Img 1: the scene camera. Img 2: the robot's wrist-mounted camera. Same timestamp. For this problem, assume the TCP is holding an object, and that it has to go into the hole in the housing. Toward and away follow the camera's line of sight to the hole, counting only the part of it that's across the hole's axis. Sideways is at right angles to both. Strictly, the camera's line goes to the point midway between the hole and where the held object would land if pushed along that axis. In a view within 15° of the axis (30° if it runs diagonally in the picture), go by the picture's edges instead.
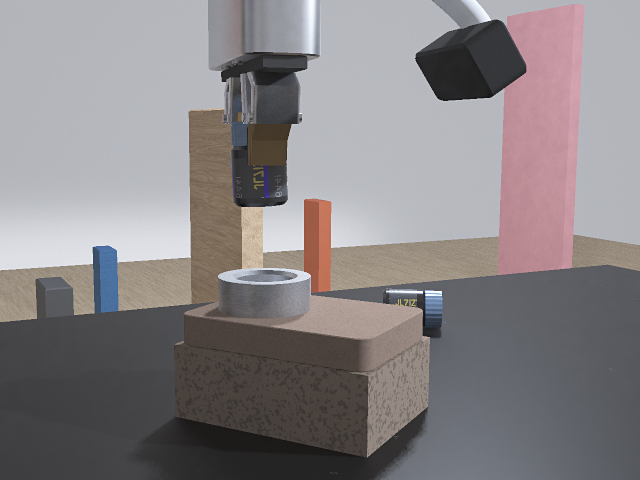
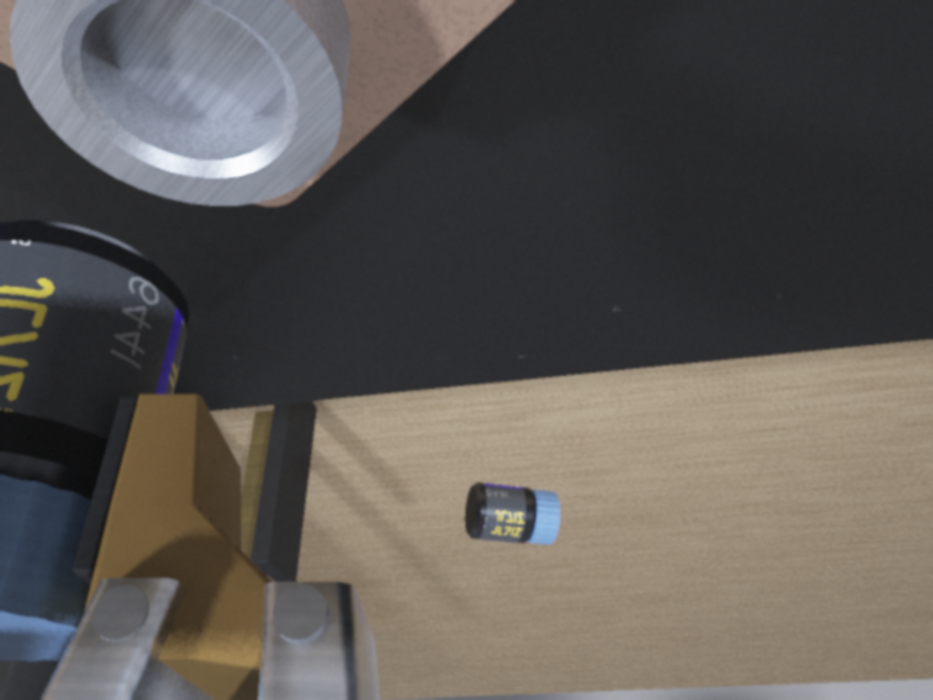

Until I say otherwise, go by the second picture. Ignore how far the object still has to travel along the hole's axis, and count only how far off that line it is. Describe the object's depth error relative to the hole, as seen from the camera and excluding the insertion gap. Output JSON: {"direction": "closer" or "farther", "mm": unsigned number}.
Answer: {"direction": "farther", "mm": 3.8}
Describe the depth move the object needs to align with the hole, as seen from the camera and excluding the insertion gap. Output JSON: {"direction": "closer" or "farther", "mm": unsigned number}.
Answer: {"direction": "closer", "mm": 3.8}
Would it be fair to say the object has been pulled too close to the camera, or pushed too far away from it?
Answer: pushed
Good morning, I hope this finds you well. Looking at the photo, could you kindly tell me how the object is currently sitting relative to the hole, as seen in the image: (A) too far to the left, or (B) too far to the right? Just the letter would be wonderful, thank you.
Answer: A
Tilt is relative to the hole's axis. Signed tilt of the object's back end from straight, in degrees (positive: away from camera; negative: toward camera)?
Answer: +2.2°
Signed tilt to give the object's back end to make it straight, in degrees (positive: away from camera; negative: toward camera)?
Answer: -2.2°
